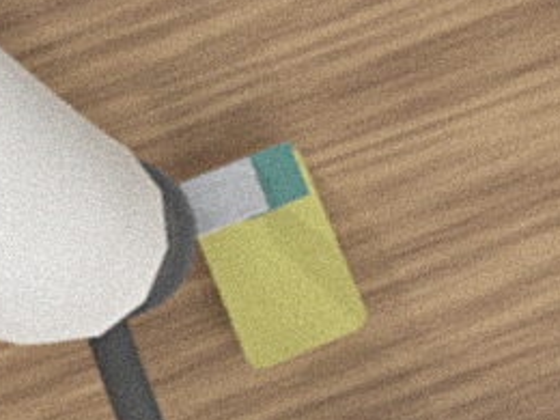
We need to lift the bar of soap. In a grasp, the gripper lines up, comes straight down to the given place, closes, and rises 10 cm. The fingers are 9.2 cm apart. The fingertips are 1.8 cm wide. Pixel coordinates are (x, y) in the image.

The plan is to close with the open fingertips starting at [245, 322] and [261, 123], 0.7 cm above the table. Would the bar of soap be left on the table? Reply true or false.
true
